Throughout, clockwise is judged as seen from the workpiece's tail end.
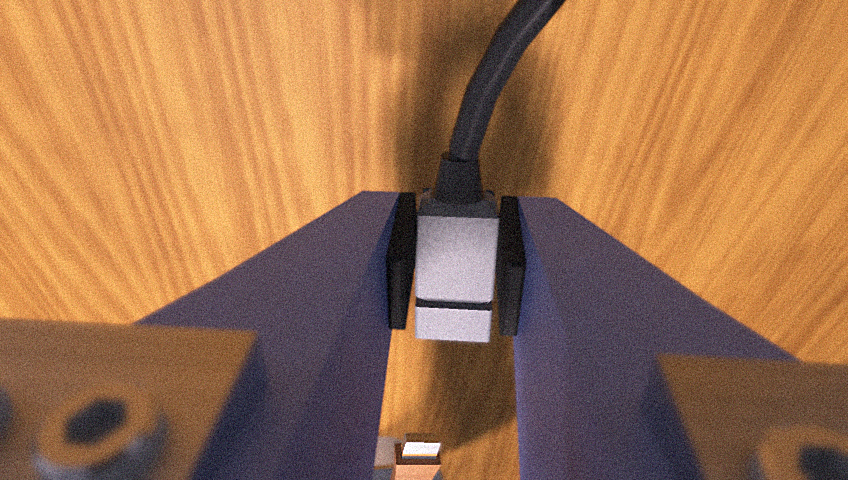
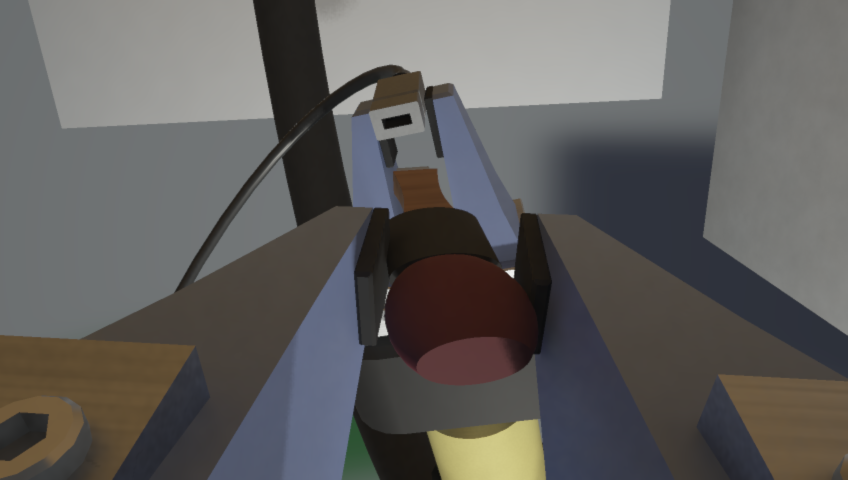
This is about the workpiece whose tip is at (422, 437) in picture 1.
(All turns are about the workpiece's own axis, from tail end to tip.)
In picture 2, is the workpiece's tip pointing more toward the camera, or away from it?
away
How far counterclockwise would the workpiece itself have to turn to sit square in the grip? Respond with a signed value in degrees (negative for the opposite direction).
-2
